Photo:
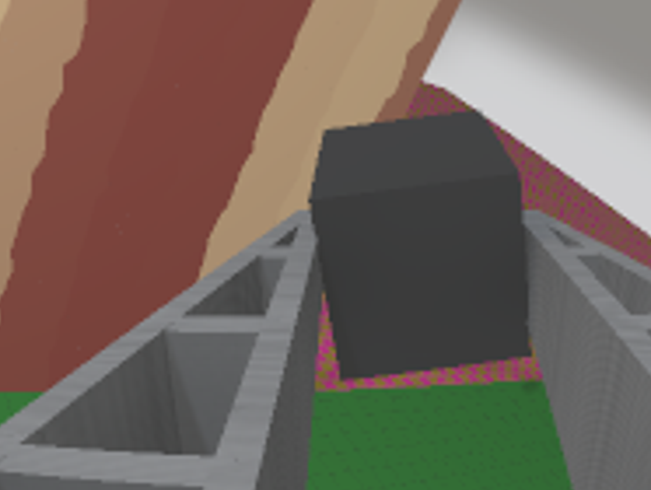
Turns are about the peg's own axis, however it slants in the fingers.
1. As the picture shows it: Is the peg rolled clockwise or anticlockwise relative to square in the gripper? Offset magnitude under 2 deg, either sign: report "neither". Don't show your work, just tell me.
anticlockwise
